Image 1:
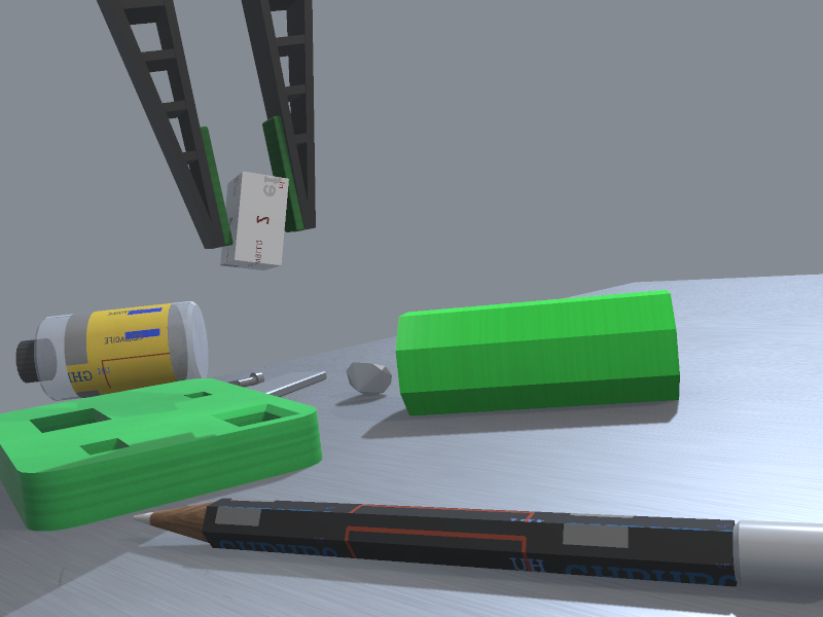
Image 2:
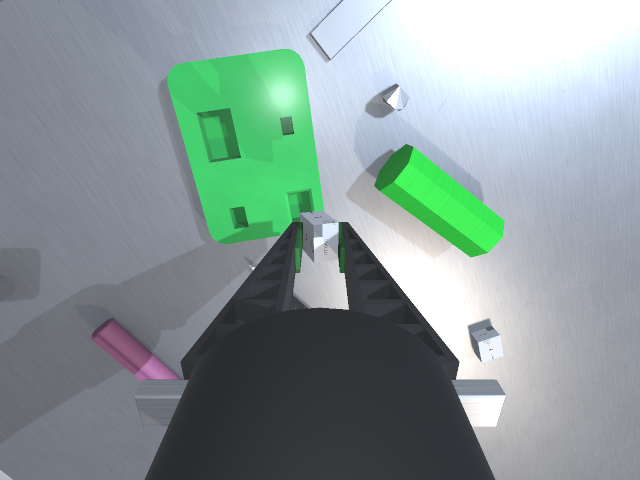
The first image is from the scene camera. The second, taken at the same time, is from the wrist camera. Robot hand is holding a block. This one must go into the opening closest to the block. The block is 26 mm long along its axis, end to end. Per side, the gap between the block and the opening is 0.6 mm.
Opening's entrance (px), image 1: (254, 414)
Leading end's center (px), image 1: (249, 265)
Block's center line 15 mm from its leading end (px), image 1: (254, 216)
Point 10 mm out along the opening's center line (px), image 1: (250, 381)
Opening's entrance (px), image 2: (300, 208)
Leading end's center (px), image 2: (311, 228)
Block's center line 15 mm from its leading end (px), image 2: (319, 236)
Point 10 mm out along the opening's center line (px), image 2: (301, 212)
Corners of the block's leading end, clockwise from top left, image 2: (299, 212), (322, 210), (322, 244), (300, 247)
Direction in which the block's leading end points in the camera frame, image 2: [-0.32, -0.31, 0.89]
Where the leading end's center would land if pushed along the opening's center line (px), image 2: (306, 206)
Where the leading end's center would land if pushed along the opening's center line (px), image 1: (267, 411)
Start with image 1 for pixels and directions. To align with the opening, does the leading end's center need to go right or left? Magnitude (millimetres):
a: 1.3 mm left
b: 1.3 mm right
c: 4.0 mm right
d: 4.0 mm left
d
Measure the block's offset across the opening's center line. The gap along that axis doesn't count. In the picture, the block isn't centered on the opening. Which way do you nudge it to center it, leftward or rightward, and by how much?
Leftward, 4.0 mm
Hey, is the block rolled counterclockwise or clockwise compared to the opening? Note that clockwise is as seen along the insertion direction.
Clockwise
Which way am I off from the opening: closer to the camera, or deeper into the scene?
Deeper into the scene.
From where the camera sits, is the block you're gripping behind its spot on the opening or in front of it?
Behind
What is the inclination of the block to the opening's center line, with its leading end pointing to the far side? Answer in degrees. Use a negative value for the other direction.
-6
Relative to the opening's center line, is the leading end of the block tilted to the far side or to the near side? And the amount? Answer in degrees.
6° to the near side
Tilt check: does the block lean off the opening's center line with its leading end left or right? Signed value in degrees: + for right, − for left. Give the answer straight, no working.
-12
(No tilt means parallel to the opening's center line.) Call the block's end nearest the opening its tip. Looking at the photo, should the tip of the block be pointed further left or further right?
It should be pointed further right.
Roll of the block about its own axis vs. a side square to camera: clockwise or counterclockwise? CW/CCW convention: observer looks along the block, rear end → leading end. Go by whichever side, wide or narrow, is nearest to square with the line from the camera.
Counterclockwise
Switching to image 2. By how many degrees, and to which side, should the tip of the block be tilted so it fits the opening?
13° to the right
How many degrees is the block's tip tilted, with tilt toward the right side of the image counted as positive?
-13°
